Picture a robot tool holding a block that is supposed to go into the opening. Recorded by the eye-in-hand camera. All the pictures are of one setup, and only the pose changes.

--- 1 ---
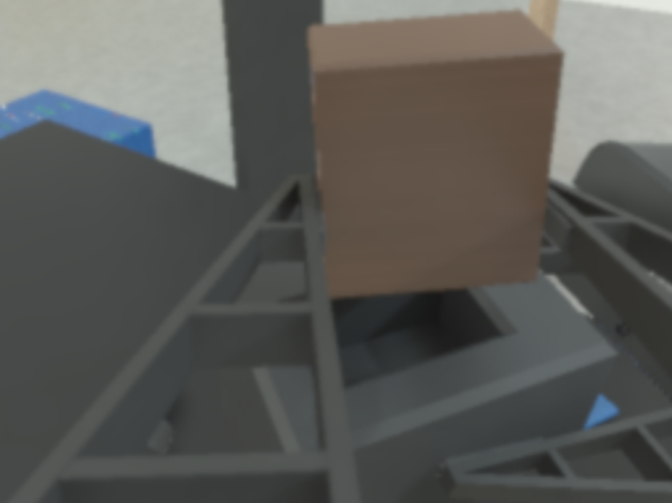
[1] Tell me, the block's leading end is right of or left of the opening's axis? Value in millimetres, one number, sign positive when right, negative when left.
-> 3.7
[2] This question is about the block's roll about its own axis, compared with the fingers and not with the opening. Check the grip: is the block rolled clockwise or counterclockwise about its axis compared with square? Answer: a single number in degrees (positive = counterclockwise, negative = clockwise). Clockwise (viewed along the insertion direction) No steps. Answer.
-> 0
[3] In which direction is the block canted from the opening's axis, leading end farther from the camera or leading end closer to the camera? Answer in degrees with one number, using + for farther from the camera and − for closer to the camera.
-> -5

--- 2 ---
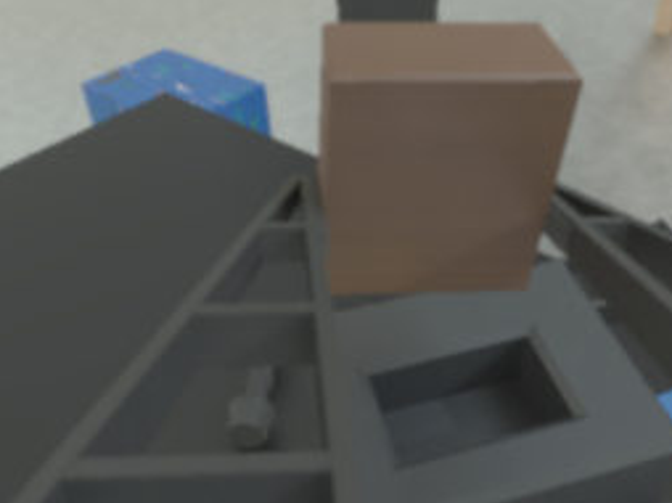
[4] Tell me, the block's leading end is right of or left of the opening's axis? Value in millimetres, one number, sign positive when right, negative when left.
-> -14.1
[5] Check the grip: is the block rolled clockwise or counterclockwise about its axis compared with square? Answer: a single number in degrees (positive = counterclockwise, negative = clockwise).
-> 0
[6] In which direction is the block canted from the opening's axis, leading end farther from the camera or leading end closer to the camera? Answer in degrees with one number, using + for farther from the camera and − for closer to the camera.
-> -7

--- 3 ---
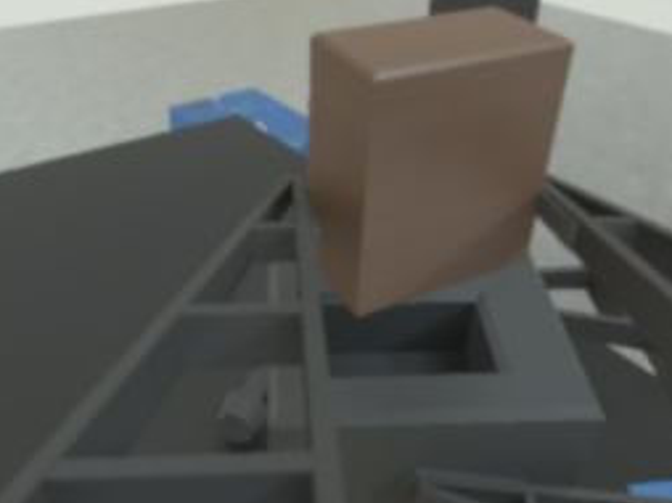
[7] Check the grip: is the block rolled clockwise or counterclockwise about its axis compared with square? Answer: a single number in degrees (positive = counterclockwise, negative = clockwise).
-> 24
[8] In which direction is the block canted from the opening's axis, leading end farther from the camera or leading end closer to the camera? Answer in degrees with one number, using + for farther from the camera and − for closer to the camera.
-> -5

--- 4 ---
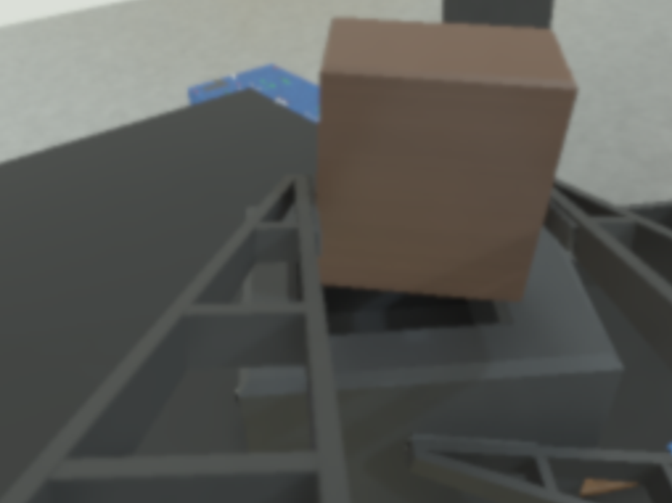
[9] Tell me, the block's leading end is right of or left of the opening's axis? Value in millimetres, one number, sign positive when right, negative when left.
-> 4.6
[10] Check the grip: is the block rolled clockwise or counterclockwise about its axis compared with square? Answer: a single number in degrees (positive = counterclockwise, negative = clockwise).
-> -9
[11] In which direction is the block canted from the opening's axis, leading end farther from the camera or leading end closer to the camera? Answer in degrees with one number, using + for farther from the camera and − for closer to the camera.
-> -2

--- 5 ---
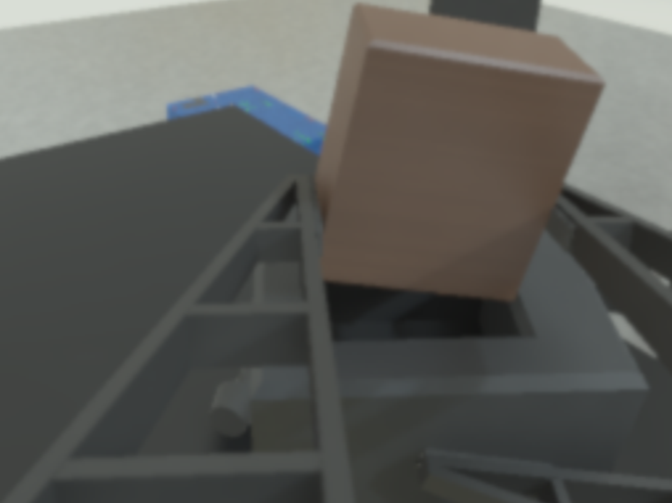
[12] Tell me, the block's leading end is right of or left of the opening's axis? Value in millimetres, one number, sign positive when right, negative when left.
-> -1.9
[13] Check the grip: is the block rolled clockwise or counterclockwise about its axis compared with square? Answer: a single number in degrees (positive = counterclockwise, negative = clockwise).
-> 0
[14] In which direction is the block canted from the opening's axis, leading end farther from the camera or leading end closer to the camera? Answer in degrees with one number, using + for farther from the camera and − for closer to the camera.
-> -7

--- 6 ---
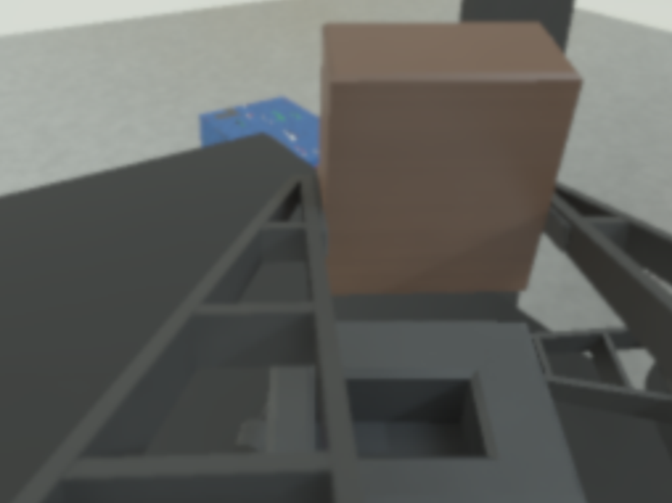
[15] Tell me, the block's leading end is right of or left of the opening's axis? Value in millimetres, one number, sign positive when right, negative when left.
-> -0.2
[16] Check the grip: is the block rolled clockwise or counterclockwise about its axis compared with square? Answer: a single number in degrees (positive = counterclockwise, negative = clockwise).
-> 0
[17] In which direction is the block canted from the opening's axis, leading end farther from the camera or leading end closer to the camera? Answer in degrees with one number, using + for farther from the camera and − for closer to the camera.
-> 0

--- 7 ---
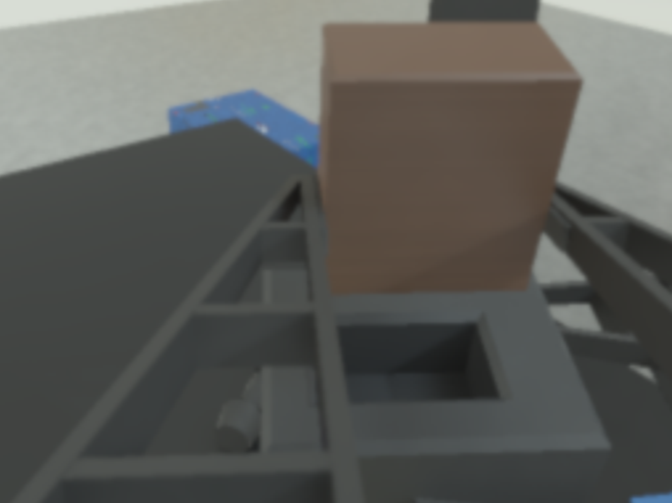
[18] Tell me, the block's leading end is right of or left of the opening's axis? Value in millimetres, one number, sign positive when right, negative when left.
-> 0.0
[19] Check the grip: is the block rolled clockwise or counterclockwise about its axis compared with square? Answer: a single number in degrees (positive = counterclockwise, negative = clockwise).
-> 0
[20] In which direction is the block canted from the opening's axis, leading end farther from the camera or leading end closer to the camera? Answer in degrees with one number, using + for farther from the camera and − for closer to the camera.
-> 0
